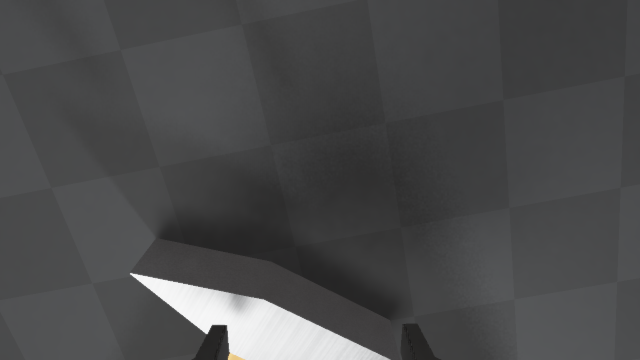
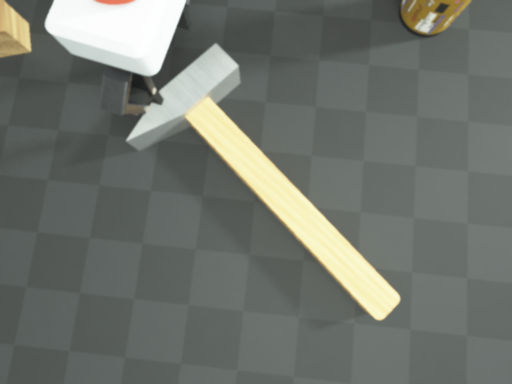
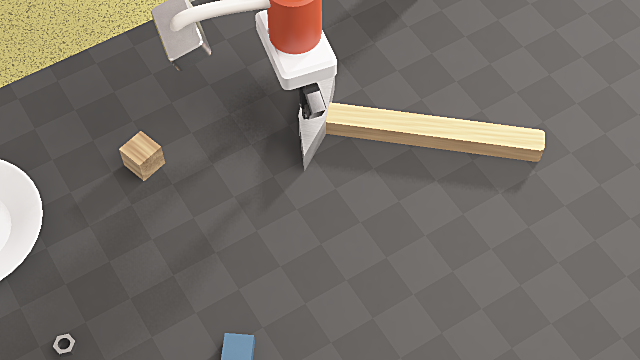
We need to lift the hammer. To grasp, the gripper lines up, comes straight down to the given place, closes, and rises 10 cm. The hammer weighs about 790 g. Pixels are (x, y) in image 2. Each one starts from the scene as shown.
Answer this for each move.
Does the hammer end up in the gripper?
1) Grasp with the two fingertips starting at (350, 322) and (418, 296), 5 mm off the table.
No
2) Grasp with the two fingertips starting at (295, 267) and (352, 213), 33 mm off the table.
No
